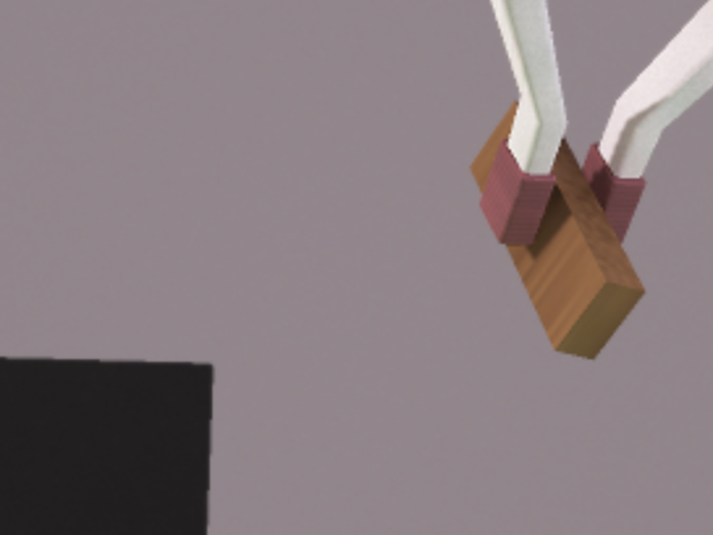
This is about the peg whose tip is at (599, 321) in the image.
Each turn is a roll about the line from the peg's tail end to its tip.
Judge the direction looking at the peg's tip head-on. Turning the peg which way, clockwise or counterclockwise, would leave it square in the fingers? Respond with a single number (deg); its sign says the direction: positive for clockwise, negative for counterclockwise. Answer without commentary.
-14.0
